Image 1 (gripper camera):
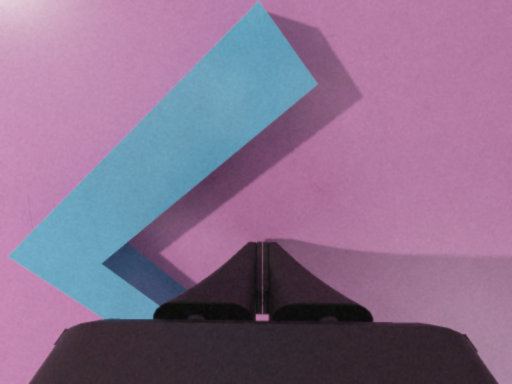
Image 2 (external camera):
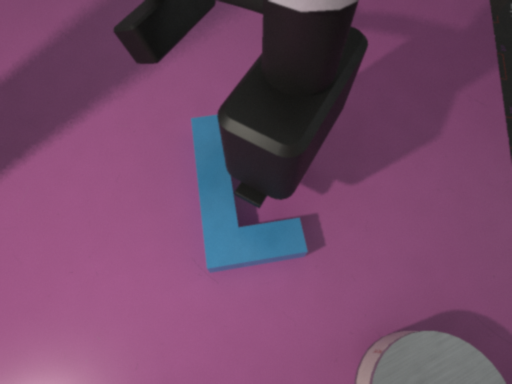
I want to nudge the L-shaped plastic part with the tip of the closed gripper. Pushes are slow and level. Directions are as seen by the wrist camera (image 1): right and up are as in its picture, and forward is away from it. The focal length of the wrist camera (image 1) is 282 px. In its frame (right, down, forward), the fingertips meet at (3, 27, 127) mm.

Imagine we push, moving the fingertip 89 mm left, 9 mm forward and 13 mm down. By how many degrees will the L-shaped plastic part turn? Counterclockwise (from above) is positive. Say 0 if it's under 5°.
-30
